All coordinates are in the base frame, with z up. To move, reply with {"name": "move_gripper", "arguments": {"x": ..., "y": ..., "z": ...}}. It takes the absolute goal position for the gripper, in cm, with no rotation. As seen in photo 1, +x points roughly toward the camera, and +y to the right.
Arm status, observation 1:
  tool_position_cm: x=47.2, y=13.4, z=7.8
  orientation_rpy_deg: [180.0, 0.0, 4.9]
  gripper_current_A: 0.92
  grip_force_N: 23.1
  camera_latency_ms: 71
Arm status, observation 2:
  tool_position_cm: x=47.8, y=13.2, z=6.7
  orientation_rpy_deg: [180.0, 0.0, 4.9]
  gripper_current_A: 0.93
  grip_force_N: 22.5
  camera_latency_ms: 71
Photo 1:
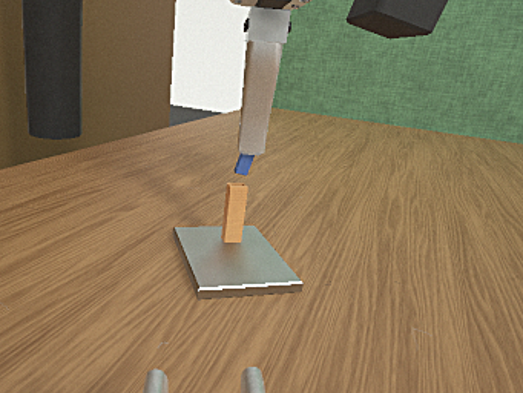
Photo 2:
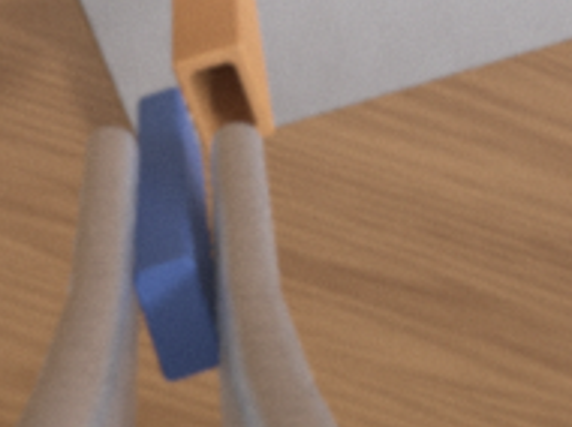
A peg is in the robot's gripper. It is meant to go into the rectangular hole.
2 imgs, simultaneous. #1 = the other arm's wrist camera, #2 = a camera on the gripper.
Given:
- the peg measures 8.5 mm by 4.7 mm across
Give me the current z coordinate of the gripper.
6.7 cm
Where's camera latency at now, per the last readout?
71 ms
